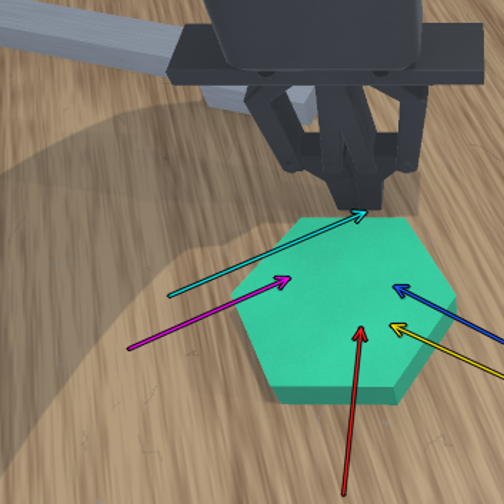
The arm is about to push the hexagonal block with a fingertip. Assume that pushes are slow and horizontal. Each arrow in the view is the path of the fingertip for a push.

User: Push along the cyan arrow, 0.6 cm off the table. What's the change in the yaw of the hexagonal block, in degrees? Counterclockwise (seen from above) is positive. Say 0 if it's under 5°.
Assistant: -24
